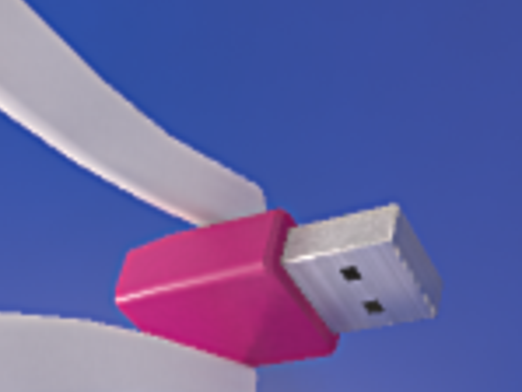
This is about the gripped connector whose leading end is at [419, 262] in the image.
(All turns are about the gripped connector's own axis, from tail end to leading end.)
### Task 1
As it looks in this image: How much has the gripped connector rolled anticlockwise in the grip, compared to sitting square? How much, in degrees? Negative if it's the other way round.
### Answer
-25
